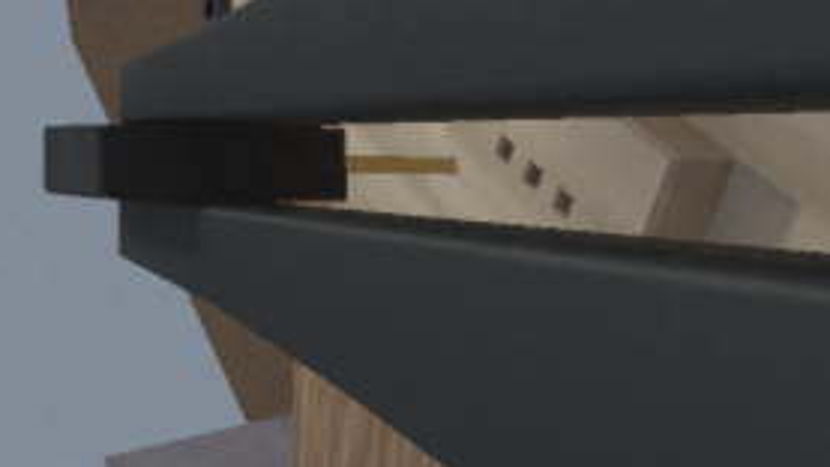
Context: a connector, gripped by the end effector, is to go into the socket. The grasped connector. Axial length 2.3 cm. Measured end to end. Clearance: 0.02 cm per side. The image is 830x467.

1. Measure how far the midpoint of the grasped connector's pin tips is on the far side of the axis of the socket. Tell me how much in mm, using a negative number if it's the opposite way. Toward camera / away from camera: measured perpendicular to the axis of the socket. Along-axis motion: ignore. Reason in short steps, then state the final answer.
Tip at (421, 164), socket at (532, 175)
Gap along the axis ≈ 9.0 mm
Pushed straight in, it lands at (561, 171)
Its miss has a component of 29.0 px nearer to the camera
Scale that way ≈ 9.71 px/mm
Offset = 29.0 / 9.71 = 3.0 mm
Answer: -3.0

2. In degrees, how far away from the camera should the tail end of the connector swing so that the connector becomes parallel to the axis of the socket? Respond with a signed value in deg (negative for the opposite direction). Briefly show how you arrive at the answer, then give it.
If it were straight, the connector would be seen about 61° from end-on
It's seen about 61° from end-on
Its tail end leans 61 - 61 = 0°
Answer: 0

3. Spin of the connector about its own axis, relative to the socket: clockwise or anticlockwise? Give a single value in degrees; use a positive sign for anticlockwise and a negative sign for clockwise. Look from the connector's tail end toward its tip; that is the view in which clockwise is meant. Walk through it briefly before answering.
Across its tip, its midline runs from (421, 156) to (421, 173)
Matched to the socket, that would run from (423, 157) to (419, 172)
So it's rolled about 29° anticlockwise
Answer: 29

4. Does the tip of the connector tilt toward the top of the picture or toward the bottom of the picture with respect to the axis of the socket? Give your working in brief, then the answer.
Tip at (421, 164)
20 mm back along its center line: (108, 160)
If it were straight, that would be at (108, 150)
The difference has a component of 10.5 px toward the bottom of the picture
At about 15.87 px/mm, that's 10.5 / 15.87 = 0.7 mm
Its tail end leans asin(0.7 / 20) = 2° that way, so its tip points toward the top of the picture
Answer: Up
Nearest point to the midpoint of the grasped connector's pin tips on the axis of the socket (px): (396, 169)
